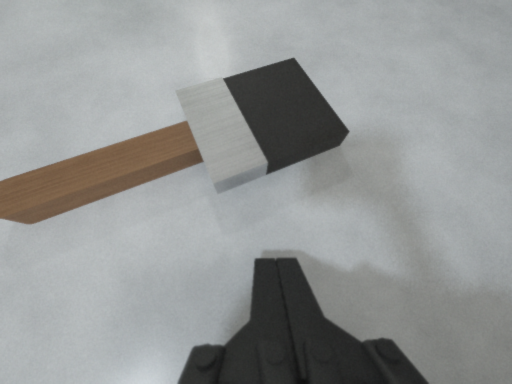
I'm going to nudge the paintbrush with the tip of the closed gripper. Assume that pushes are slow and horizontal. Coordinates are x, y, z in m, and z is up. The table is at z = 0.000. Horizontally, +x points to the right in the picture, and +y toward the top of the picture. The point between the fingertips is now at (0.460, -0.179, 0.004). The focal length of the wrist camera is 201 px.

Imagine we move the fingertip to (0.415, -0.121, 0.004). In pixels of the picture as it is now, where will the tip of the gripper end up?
(184, 146)

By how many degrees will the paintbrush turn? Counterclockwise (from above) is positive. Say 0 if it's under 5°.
-26

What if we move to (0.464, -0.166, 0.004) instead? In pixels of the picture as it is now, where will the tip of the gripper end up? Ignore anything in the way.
(283, 236)

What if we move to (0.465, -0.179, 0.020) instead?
(294, 269)
